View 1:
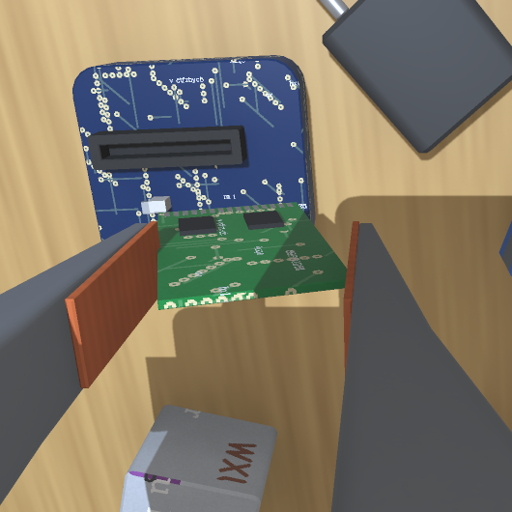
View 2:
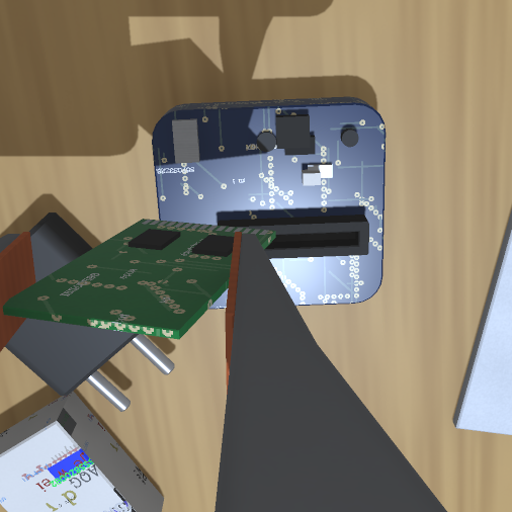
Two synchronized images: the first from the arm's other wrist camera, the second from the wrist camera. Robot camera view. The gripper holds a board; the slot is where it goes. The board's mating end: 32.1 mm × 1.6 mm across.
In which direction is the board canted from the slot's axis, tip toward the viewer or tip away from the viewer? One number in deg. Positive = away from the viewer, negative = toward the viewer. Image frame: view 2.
-1

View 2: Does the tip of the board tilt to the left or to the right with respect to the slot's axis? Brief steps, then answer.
Tip at (207, 227)
50 mm back along its center line: (95, 313)
If it were straight, that would be at (185, 317)
The difference has a component of 92.3 px to the left
At about 6.26 px/mm, that's 92.3 / 6.26 = 14.7 mm
Its rear end leans asin(14.7 / 50) = 17° that way, so its tip points to the right
Answer: Right

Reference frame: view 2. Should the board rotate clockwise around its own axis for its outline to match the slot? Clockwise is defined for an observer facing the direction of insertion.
No

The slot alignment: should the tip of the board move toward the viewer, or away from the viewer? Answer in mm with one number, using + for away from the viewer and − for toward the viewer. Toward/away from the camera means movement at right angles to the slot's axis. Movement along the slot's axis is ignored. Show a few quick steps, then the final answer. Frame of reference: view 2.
View 2: tip at (207, 227), slot at (293, 241)
View 1: tip at (229, 210), slot at (165, 150)
Let g be the gap along the axis, d the offset away from view 2's camera, and s the offset to the right in view 2
s ≈ -20.7 mm
In view 2 it looks -5.9 mm out along the axis: 0.31 g + 0.94 d + 0.18 s = -5.9
In view 1 it looks -3.9 mm out along the axis: 0.35 g - 0.51 d + 0.79 s = -3.9
Solving: g = 21.8 mm, d = -9.5 mm
Answer: 9.5

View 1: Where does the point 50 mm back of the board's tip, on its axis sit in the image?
(257, 286)

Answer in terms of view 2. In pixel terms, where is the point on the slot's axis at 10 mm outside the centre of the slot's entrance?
(294, 253)

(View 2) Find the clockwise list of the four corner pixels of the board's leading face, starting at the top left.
(143, 218), (275, 230), (275, 237), (143, 225)

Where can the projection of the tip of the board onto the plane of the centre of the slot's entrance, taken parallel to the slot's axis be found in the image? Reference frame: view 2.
(213, 203)

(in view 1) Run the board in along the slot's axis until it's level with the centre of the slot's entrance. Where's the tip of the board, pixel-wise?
(246, 187)

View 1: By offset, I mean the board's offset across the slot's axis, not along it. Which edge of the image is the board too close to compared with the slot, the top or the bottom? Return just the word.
bottom

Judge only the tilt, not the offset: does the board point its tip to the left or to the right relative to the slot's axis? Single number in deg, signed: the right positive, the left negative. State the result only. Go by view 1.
-17

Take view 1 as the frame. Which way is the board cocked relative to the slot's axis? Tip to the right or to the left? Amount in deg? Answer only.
Left, 17 deg
